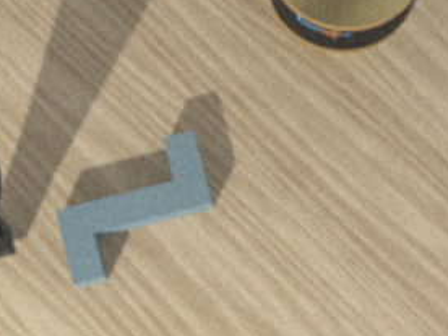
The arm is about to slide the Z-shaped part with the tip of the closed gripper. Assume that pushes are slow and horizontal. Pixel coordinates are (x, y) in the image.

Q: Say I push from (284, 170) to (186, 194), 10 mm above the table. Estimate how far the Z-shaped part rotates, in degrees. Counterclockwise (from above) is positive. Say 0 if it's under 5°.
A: 0

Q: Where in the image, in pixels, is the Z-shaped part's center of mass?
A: (135, 209)

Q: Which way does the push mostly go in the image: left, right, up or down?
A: left
